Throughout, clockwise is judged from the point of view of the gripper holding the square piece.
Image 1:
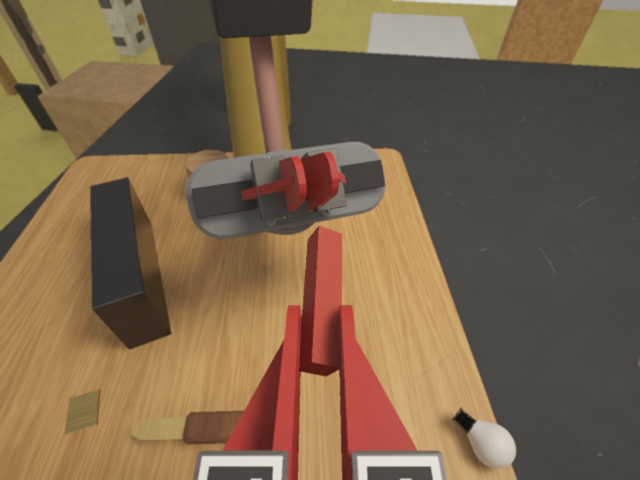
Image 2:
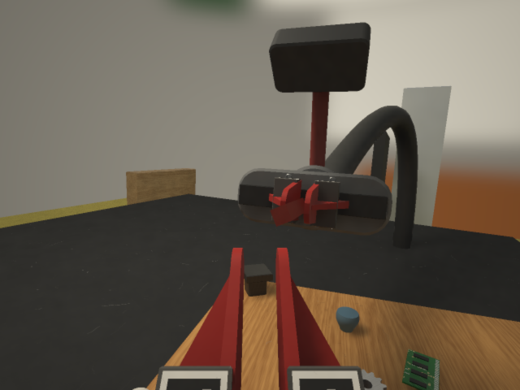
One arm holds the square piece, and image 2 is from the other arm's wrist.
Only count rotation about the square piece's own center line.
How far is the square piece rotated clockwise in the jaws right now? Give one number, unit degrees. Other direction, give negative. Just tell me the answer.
27
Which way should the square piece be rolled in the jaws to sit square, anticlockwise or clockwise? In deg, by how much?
27 deg anticlockwise
